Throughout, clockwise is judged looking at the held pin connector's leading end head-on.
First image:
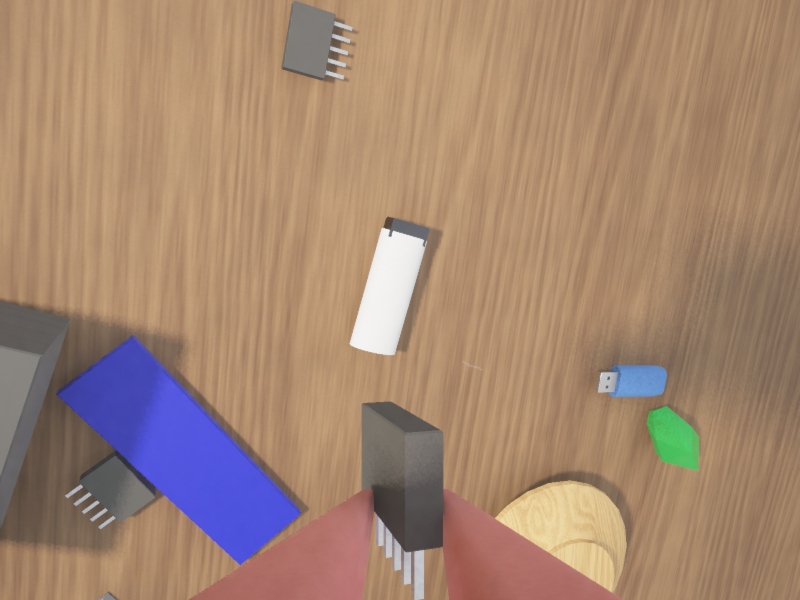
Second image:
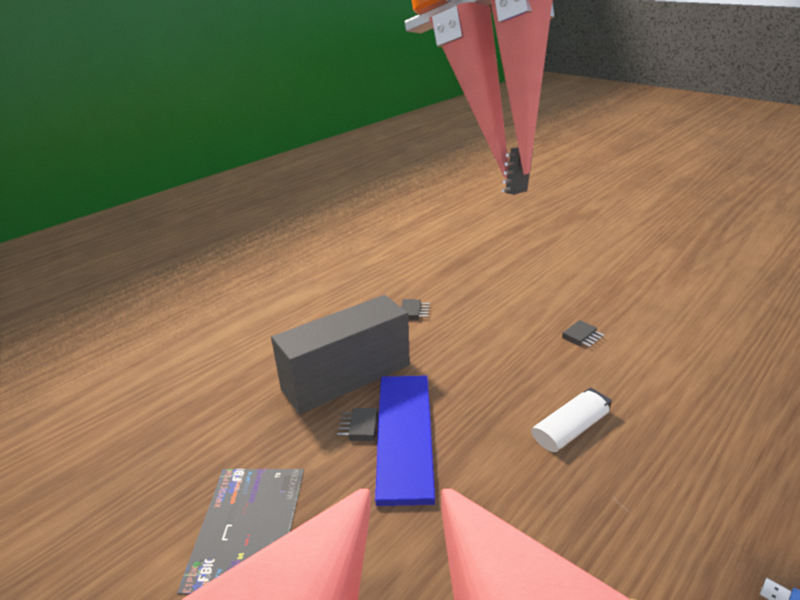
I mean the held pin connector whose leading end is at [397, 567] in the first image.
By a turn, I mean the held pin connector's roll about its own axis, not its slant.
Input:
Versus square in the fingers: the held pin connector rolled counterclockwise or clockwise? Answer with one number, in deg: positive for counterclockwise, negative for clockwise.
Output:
-18

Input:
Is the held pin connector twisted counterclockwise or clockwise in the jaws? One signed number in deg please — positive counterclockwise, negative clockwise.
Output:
-18

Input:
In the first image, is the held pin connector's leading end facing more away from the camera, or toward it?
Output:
Away
